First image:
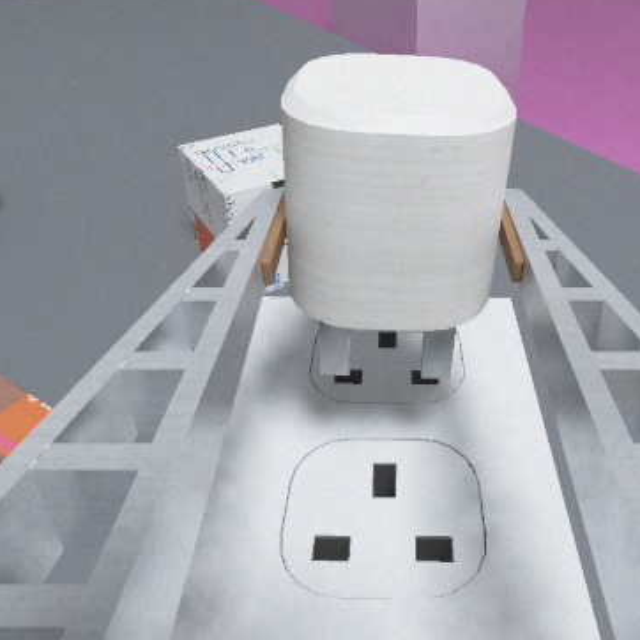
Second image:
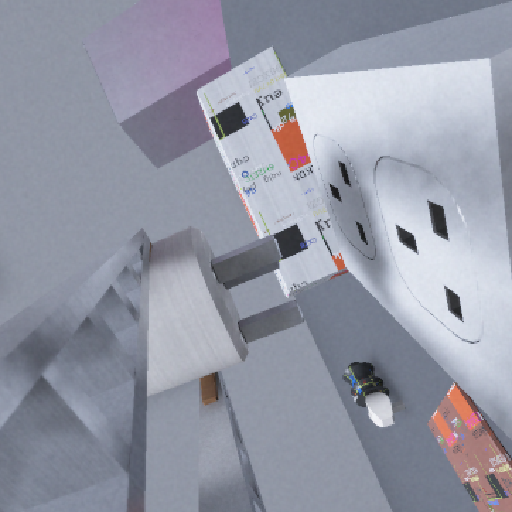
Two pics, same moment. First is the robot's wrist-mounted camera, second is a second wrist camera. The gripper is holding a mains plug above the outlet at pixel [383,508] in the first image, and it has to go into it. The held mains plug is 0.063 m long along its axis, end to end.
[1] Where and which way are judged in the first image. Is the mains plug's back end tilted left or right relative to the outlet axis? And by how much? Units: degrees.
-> 2.6 deg right

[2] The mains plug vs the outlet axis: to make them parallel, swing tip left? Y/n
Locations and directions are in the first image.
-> no

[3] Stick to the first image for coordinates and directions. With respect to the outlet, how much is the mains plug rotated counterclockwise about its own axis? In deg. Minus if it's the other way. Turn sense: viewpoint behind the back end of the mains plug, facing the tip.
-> 0.5

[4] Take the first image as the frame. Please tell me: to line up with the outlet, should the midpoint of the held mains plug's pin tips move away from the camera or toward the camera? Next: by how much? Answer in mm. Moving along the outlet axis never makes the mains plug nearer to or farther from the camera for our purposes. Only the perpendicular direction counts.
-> 21.6 mm toward

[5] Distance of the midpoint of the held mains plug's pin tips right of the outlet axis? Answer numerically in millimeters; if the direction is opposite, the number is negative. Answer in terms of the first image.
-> 0.7

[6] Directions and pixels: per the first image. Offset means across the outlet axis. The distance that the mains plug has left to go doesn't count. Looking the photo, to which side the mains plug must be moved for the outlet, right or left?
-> Left
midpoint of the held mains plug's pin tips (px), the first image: (385, 343)
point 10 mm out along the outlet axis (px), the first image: (383, 479)
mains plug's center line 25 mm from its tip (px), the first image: (390, 253)
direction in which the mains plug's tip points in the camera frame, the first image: [-0.05, 0.87, 0.49]
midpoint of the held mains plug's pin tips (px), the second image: (281, 266)
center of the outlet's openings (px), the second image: (422, 249)
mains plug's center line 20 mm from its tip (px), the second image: (220, 291)
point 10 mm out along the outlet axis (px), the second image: (380, 266)
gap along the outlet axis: 30.2 mm
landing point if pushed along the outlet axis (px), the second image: (381, 221)
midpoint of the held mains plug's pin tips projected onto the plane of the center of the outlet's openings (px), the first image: (386, 433)

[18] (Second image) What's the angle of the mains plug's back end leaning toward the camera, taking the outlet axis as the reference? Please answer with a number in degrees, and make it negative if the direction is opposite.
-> 1.3

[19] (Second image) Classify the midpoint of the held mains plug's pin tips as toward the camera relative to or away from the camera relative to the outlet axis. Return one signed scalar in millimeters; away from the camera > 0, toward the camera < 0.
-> 18.6

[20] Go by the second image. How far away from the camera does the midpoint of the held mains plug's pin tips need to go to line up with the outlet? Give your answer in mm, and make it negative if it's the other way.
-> -18.6
